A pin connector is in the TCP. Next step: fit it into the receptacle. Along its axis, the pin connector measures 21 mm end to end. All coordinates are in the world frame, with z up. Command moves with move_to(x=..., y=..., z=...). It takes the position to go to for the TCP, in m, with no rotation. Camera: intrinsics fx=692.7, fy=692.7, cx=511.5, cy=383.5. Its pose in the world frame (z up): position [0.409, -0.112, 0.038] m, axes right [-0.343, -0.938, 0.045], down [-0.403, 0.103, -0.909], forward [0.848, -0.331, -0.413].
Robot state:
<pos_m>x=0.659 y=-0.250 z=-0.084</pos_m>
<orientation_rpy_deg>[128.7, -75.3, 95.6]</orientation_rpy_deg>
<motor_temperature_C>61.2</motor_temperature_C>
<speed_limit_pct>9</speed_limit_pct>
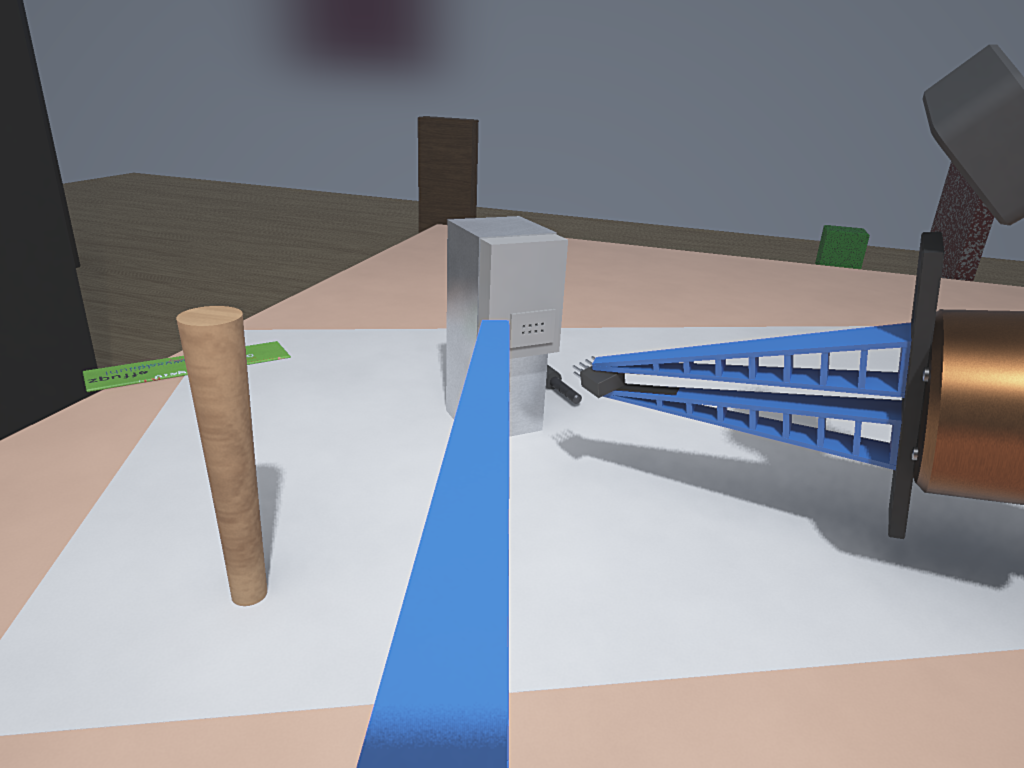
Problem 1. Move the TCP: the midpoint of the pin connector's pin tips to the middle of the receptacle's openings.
move_to(x=0.698, y=-0.241, z=-0.080)
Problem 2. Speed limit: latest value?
9%
